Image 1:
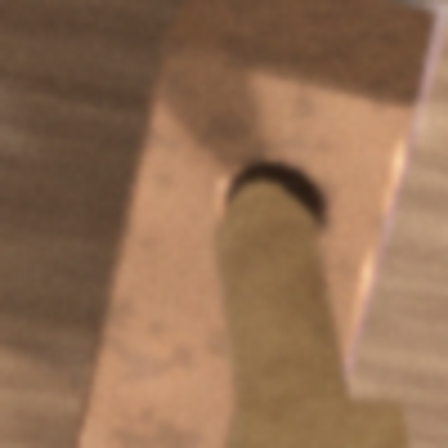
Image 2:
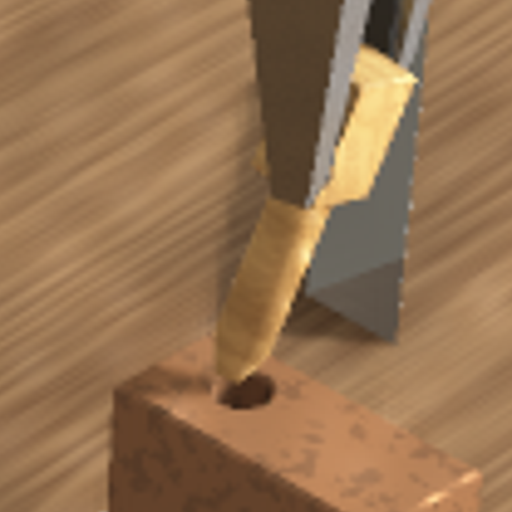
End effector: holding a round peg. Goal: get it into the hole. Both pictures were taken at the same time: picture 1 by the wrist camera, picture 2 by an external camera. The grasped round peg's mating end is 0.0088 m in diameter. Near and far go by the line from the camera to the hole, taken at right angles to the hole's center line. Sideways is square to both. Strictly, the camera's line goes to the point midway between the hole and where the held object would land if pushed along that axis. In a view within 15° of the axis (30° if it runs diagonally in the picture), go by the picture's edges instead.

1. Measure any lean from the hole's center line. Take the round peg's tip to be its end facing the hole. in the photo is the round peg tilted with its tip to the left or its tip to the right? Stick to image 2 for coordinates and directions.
left
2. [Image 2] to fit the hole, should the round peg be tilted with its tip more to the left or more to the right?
right
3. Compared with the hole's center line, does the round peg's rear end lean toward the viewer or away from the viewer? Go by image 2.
away
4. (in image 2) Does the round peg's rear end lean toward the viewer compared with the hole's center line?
no
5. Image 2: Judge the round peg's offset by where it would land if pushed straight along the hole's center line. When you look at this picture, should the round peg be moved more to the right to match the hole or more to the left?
right
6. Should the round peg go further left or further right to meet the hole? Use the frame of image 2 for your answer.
right
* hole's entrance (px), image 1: x=272, y=207
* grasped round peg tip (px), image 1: x=259, y=202
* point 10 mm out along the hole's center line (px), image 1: x=255, y=257
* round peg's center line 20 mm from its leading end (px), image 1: x=284, y=347
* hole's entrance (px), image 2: x=241, y=389
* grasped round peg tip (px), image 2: x=229, y=372
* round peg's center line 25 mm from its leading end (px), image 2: x=289, y=228
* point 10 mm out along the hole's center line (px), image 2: x=245, y=333
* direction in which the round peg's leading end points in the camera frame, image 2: [-0.26, 0.81, 0.53]
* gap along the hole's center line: 3 mm
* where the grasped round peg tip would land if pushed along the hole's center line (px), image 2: x=228, y=387
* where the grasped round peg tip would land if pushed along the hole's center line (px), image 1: x=264, y=190
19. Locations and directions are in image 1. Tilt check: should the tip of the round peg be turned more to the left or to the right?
right
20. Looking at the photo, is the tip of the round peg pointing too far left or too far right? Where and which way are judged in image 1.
It's pointing too far left.
